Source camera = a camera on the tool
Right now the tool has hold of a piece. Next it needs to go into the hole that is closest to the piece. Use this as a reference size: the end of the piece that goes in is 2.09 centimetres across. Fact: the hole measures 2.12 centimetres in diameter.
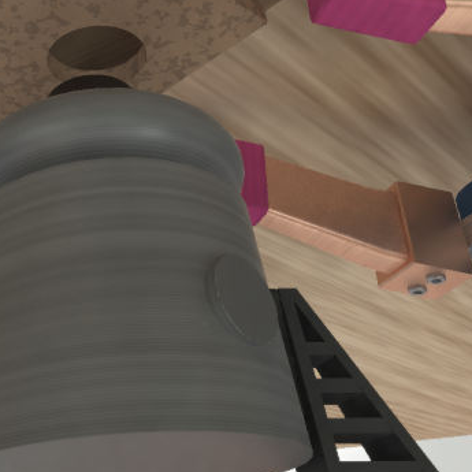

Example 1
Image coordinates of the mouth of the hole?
[96, 59]
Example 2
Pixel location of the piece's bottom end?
[90, 104]
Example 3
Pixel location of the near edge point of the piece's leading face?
[88, 74]
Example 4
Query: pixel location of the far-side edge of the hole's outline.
[98, 89]
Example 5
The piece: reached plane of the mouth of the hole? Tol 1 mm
no
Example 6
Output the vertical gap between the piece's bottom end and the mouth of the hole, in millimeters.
12 mm
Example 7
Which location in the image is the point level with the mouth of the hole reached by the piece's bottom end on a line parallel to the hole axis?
[87, 60]
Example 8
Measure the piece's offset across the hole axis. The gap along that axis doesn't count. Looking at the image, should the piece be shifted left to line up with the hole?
No
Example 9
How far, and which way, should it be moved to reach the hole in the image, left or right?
2 mm right
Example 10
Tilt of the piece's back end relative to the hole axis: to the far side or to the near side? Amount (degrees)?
near side, 3.2 degrees
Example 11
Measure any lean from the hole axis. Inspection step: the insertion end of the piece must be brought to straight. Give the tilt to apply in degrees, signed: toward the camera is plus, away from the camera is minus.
3.2°
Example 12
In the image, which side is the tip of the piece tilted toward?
Left
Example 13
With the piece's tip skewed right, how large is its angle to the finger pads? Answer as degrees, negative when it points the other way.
-1.8
